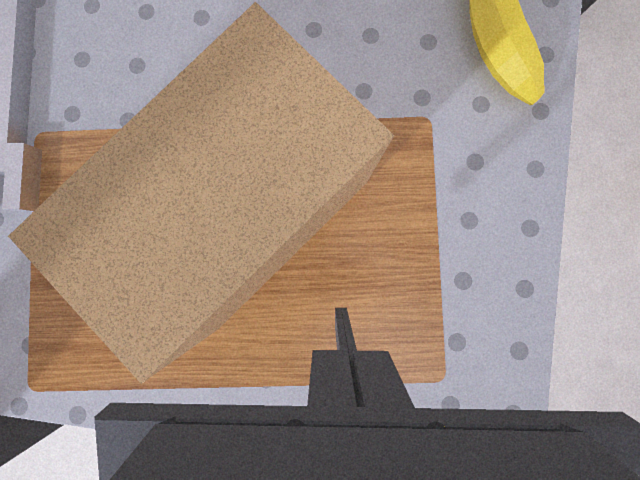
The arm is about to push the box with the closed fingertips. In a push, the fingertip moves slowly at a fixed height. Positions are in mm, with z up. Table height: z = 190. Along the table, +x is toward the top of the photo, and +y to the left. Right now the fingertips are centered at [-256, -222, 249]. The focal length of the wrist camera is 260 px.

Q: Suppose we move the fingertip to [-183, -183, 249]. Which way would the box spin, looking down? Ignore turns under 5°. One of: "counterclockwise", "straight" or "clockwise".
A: counterclockwise
